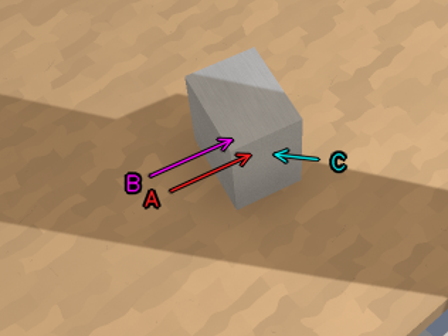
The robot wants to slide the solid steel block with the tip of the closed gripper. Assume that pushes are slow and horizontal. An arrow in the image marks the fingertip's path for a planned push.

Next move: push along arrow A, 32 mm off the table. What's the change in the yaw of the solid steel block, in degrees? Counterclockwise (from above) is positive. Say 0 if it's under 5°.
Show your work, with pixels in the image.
The push goes from [170, 191] to [249, 155].
In the image, it goes mostly right.
The center of mass is at [245, 130].
The push's line passes below the center of mass.
Pushing right, below the center of mass, turns it counterclockwise.
Answer: 20
